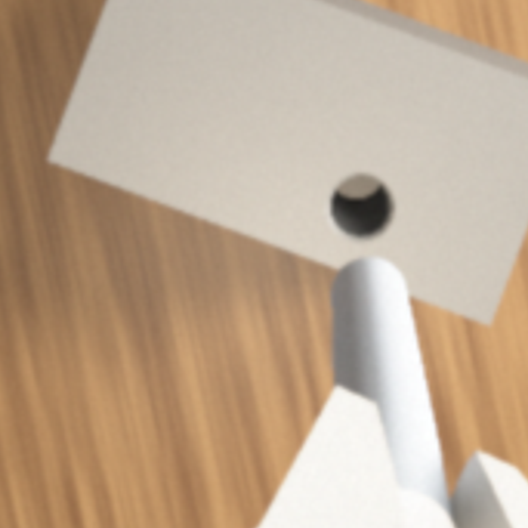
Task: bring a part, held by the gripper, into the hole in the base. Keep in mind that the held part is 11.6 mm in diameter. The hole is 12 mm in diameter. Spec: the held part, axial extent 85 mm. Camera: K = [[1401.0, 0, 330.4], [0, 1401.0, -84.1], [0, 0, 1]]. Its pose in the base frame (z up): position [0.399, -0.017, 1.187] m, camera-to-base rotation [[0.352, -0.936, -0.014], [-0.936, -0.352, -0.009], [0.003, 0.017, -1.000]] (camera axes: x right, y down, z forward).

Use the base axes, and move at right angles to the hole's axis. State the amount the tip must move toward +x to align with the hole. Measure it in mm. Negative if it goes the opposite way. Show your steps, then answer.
Move to the right ≈ 0.1 mm, along [0.35, -0.94, 0.00]
Move toward the bottom of the picture ≈ -0.9 mm, along [-0.94, -0.35, 0.00]
x: 0.1 × 0.35 + -0.9 × -0.94 = 0.9 mm
=> +0.9
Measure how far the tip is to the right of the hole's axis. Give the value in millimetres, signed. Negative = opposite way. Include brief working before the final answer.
Tip at [367, 293], hole at [360, 207]
Gap along the axis ≈ 56.2 mm
Pushed straight in, it lands at [359, 212]
Its miss has a component of 0.7 px to the left
Scale that way ≈ 5.09 px/mm
Offset = 0.7 / 5.09 = 0.1 mm
=> -0.1
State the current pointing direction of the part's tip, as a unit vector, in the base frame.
[0.00, 0.00, -1.00]
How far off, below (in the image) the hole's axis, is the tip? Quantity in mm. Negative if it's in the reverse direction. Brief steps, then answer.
Tip at [367, 293], hole at [360, 207]
Gap along the axis ≈ 56.2 mm
Pushed straight in, it lands at [359, 212]
Its miss has a component of 4.4 px toward the bottom of the picture
Scale that way ≈ 5.07 px/mm
Offset = 4.4 / 5.07 = 0.9 mm
=> +0.9
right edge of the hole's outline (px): [390, 207]
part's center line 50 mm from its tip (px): [381, 413]
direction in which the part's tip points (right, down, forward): [-0.01, -0.02, 1.00]
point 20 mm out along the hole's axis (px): [362, 232]
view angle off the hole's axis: 13°
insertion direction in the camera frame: [0.00, -0.02, 1.00]
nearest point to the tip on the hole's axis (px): [368, 288]
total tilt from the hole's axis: 0°
